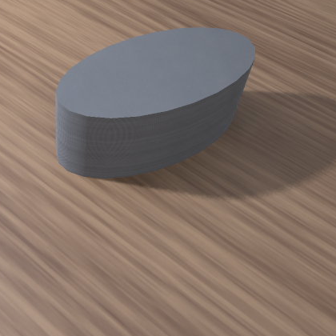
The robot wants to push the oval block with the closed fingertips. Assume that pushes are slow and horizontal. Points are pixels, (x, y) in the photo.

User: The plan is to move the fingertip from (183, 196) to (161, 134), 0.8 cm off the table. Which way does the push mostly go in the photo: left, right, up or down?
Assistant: up

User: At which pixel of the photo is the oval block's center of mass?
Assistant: (154, 100)

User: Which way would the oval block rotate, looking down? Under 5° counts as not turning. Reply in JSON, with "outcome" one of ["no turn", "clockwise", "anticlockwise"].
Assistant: {"outcome": "no turn"}
